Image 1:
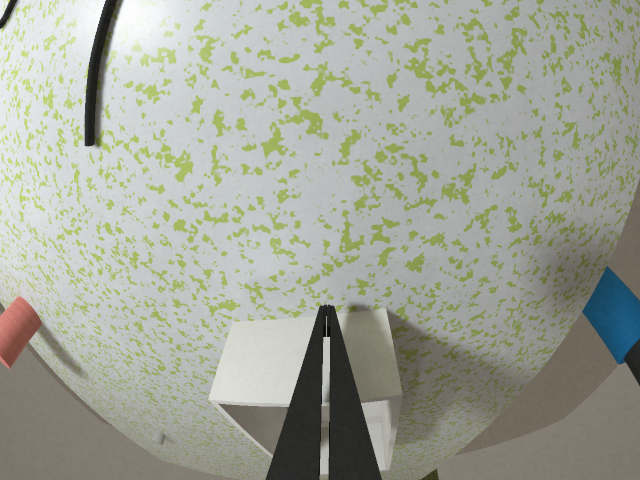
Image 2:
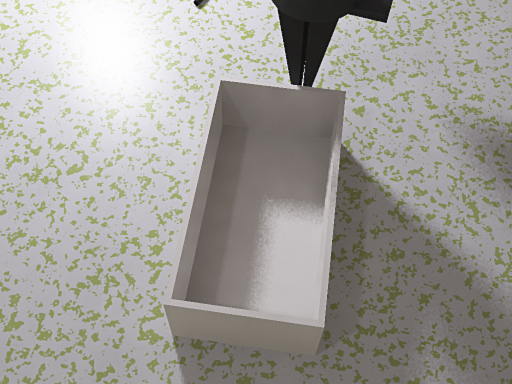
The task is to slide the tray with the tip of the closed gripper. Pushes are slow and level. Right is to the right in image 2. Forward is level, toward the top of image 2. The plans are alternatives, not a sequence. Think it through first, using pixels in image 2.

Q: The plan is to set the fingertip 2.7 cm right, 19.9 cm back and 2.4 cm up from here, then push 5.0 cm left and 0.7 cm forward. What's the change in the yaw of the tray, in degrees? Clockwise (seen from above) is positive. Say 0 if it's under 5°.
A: Center of mass: (262, 213)
Path: (359, 332) to (277, 321)
Looking along the push, its line passes 8.4 cm left of the center of mass.
Pushing on the left turns it clockwise.
Answer: 14

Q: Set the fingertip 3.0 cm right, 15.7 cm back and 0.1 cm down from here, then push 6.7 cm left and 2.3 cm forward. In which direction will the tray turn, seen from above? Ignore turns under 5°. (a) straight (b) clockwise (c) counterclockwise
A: Center of mass: (262, 213)
Path: (352, 284) to (253, 253)
Looking along the push, its line passes 2.9 cm left of the center of mass.
Pushing on the left turns it clockwise.
Answer: b

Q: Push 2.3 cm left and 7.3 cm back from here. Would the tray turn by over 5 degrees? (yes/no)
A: Center of mass: (262, 213)
Path: (300, 103) to (273, 179)
Looking along the push, its line passes 0.2 cm right of the center of mass.
That leaves almost no lever to turn it.
Answer: no
